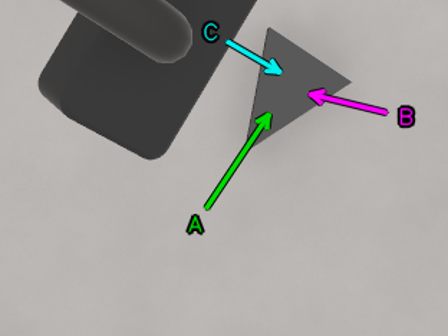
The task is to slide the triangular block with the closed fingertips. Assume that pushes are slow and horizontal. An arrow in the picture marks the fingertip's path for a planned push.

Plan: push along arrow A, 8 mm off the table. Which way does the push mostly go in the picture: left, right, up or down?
up

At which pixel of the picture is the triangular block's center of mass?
(287, 87)

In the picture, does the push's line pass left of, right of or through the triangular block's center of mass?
Through it

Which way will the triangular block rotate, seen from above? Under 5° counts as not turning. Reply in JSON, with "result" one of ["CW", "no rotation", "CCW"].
{"result": "no rotation"}
